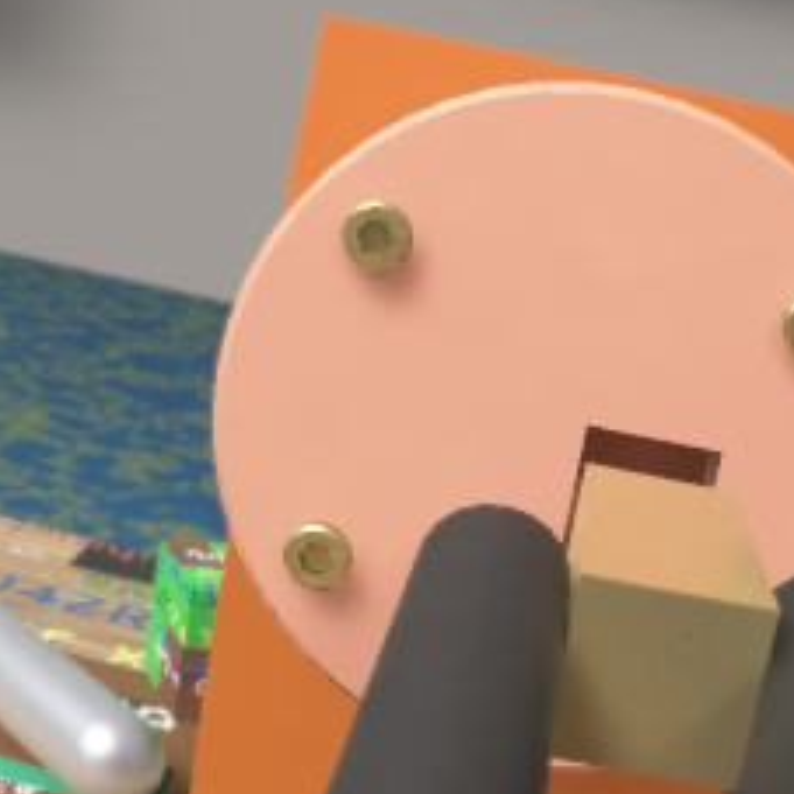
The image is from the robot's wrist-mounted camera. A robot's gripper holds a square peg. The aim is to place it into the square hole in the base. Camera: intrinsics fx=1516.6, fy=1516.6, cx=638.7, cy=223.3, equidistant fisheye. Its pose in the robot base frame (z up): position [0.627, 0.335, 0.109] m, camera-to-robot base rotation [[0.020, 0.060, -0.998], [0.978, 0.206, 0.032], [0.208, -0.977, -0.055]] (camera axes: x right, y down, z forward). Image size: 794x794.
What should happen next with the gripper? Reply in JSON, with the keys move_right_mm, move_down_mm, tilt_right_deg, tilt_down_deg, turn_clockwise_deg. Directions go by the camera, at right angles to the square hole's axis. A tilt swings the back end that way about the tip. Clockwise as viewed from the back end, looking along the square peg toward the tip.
{"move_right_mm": -0.1, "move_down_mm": 0.0, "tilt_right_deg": 0, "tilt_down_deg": 0, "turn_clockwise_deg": 0}

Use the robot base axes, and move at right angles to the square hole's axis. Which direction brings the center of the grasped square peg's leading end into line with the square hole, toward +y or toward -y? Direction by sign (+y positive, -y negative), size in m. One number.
-0.0001

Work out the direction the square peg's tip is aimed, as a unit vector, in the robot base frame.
[-1.00, 0.00, -0.01]

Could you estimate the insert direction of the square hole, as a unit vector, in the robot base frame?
[-1.00, 0.00, 0.00]

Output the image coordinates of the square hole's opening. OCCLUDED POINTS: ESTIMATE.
[640, 504]

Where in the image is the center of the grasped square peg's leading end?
[645, 549]

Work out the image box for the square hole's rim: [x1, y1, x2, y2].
[559, 424, 722, 582]

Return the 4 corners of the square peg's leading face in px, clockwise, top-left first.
[586, 462], [735, 492], [702, 633], [556, 604]

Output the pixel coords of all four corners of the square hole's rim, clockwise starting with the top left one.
[586, 424], [722, 452], [693, 582], [559, 555]

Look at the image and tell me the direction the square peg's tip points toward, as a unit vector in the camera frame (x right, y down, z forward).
[-0.02, -0.05, 1.00]

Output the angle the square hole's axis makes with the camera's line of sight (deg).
14

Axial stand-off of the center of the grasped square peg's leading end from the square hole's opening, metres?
Can't tell exactly when looking along the axis: about 0.0110 to 0.0260 m. A look from the side would help.

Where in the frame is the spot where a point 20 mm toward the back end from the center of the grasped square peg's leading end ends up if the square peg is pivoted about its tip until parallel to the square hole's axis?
[652, 626]

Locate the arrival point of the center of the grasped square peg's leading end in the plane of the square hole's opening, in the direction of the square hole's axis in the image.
[641, 504]
